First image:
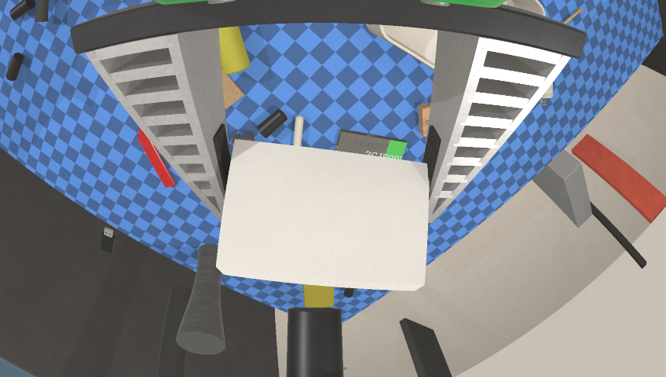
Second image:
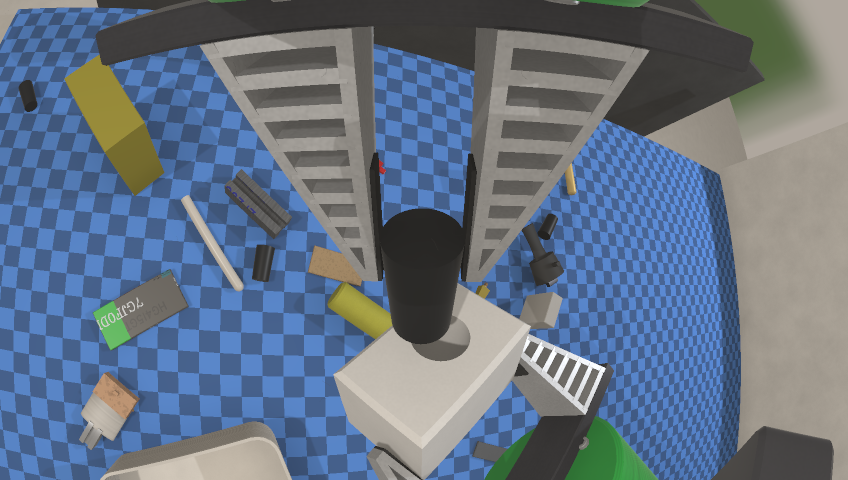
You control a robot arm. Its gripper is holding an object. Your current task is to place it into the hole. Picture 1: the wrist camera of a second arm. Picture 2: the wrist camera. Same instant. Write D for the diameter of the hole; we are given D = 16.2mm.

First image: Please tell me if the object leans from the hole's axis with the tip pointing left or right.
Left
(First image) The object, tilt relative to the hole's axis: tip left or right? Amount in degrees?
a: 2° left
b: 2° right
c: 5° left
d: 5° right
c
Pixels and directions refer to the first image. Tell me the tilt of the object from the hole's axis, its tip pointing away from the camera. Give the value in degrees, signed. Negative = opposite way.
4
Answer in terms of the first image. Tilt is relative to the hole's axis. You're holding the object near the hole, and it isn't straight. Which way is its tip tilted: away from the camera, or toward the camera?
away
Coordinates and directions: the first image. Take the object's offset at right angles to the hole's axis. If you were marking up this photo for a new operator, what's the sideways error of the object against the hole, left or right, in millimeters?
Right, 4 mm
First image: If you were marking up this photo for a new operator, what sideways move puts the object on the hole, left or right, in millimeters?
Left, 4 mm
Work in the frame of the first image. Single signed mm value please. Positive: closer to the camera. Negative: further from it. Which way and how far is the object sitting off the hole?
-4
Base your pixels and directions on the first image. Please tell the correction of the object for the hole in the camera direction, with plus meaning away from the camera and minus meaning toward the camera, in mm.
-4 mm
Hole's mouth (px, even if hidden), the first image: [303, 279]
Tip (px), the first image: [314, 309]
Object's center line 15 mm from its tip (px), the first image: [314, 360]
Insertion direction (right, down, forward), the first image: [0.09, -0.97, 0.23]
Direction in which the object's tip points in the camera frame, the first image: [0.00, -0.96, 0.29]
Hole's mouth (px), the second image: [440, 336]
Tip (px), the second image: [421, 318]
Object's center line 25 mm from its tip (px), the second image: [422, 252]
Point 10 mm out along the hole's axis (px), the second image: [441, 312]
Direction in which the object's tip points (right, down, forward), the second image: [-0.01, 0.69, 0.72]
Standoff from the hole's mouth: 8 mm
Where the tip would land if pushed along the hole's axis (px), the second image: [420, 338]
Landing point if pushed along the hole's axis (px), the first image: [317, 280]
